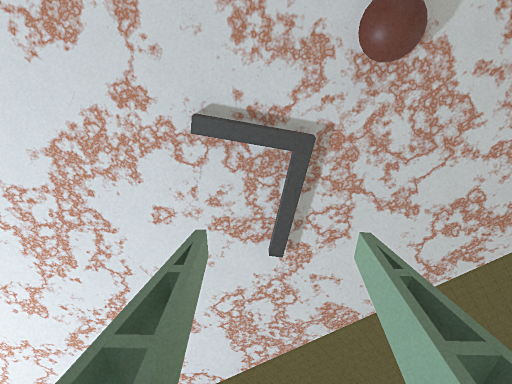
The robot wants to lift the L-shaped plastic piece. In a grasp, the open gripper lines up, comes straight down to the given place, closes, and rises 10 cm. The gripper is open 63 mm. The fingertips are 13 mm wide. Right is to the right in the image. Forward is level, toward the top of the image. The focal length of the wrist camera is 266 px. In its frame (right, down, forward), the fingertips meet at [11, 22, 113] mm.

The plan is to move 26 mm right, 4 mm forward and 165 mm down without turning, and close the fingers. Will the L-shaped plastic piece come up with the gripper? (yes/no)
no
